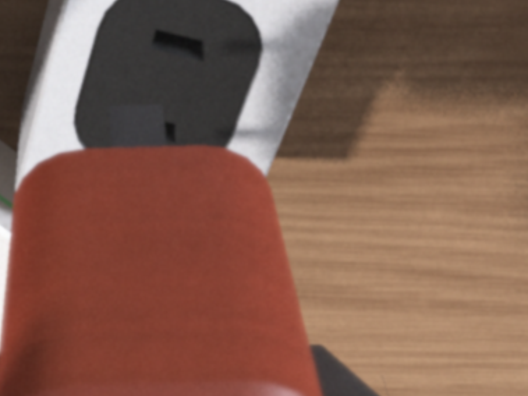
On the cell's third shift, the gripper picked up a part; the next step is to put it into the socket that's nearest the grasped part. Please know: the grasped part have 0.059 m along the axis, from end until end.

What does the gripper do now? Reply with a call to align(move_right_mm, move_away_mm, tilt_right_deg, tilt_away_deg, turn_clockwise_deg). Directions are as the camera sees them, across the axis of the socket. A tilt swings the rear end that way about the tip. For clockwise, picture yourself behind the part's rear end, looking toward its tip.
align(4.9, 0.4, 1, 0, 16)

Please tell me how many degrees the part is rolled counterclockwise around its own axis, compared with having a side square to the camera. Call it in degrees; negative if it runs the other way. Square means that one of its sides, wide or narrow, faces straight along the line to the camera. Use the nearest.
-3

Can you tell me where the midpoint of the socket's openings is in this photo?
(166, 87)

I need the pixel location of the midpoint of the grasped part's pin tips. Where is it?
(136, 155)

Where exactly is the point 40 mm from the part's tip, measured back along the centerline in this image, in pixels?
(150, 367)

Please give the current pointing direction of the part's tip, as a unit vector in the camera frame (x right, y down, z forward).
[0.00, -0.61, 0.79]

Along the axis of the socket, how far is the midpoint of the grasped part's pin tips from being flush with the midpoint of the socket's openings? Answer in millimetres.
18 mm

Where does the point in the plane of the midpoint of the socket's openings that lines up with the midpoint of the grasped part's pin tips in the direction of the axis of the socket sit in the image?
(130, 89)
